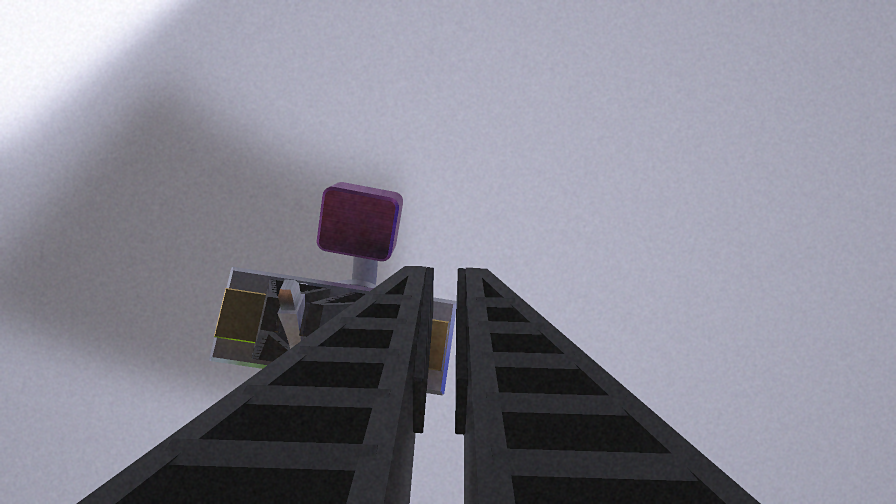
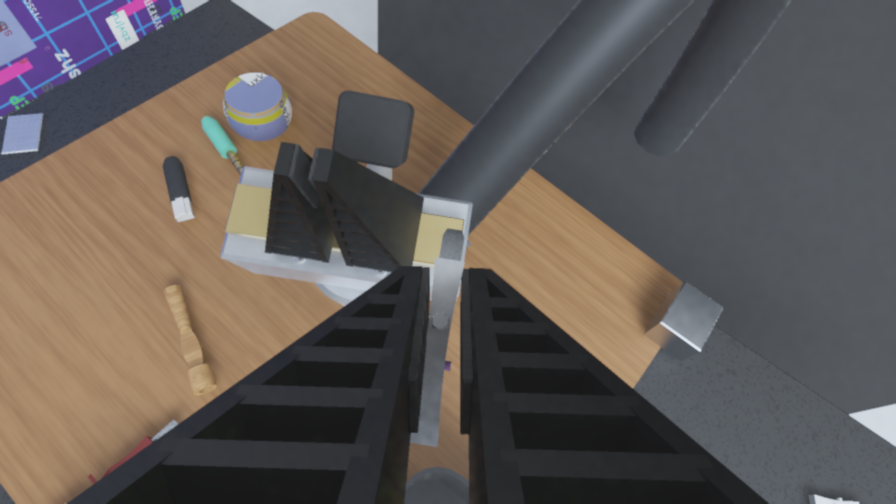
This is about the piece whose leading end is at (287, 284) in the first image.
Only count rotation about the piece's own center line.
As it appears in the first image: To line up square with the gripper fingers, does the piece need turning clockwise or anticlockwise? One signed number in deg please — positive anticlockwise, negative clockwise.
-2
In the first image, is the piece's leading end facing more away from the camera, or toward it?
Toward
